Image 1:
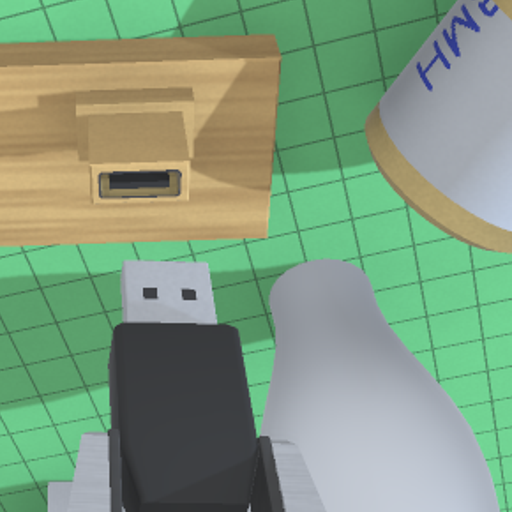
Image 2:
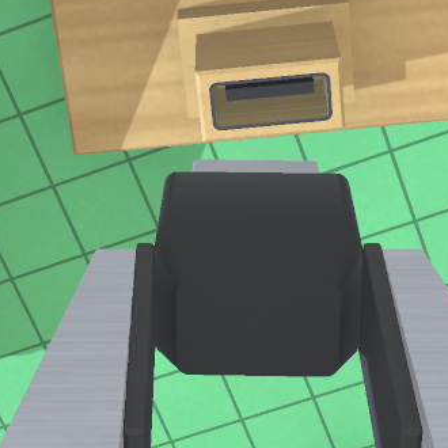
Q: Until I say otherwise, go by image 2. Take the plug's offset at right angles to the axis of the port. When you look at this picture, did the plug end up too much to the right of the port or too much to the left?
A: left
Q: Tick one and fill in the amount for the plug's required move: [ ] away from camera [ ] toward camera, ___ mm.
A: Toward camera, 0.8 mm
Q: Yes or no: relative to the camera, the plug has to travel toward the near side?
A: Yes
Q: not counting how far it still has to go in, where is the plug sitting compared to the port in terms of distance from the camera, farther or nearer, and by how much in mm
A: farther, 0.8 mm
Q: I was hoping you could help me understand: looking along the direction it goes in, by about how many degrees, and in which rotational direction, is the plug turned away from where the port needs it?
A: 6° clockwise
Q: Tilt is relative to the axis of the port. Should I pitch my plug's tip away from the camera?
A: No.
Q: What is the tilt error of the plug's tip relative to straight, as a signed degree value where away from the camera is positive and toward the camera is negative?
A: +5°
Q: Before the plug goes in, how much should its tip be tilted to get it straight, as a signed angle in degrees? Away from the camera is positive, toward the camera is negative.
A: -5°
